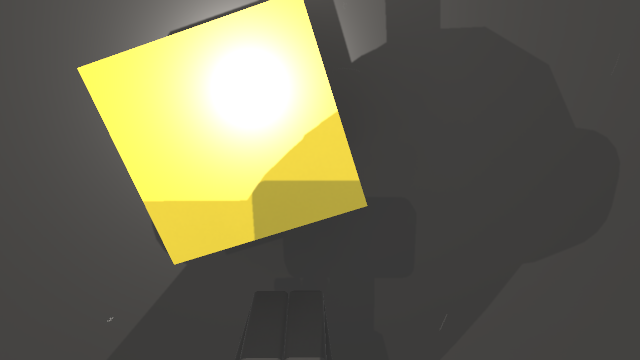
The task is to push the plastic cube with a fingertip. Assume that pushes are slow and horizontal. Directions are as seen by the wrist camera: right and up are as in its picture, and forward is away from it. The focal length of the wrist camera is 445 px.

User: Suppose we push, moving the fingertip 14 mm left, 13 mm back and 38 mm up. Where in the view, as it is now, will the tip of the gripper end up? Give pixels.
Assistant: [229, 180]

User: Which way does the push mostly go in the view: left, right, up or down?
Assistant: up

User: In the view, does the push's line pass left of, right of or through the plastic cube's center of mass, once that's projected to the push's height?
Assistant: Left of it

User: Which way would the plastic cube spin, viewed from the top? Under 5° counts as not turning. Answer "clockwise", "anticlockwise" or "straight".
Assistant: clockwise
